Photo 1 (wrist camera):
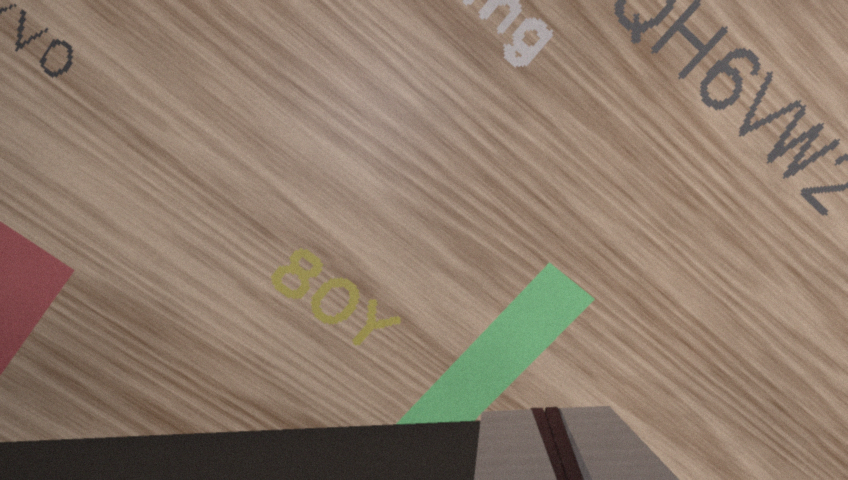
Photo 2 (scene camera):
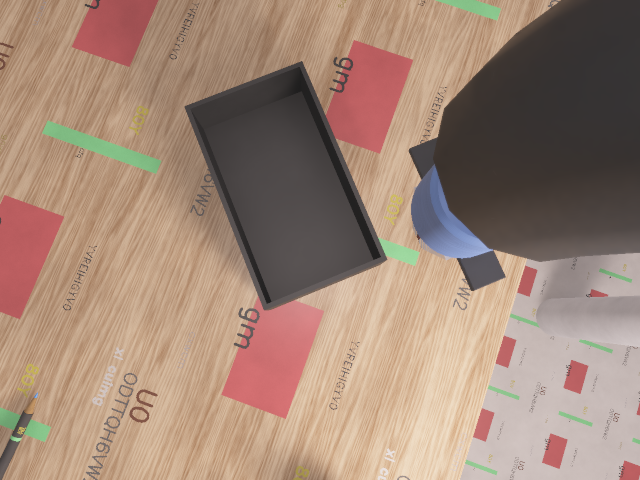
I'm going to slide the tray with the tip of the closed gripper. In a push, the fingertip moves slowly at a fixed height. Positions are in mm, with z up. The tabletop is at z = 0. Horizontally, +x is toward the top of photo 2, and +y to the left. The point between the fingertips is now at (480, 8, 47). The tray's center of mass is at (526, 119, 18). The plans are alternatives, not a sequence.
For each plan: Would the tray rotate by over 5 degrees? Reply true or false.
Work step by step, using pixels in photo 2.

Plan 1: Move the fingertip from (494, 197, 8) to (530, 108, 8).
Center of mass: (286, 190)
Path: (200, 228) to (299, 188)
The line of the push goes through the center of mass.
That leaves almost no lever to turn it.
Answer: false

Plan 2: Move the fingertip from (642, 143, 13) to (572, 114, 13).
Center of mass: (286, 190)
Path: (262, 69) to (292, 142)
Looking along the push, its line passes 22 mm left of the center of mass.
Pushing on the left turns it clockwise.
Answer: true
